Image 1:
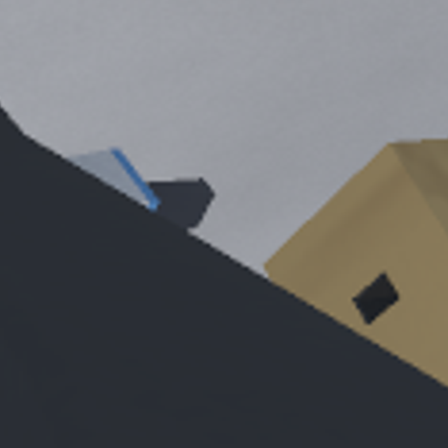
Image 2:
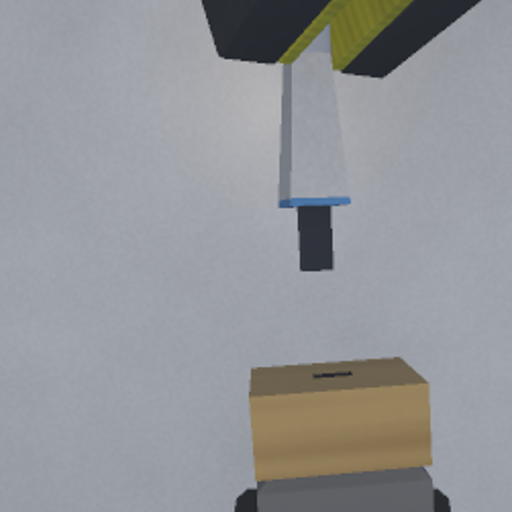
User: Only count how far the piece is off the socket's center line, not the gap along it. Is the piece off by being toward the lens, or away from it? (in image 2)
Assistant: Away from the lens, 9.5 mm.

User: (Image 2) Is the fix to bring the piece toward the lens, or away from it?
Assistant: Toward the lens, 9.5 mm.

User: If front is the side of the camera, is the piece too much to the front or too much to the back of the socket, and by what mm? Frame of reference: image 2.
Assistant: Too much to the back, 9.5 mm.

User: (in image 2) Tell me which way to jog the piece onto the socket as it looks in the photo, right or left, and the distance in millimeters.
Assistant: Right, 1.1 millimeters

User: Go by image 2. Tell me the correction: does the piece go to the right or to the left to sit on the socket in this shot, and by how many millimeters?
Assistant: To the right, 1.1 millimeters
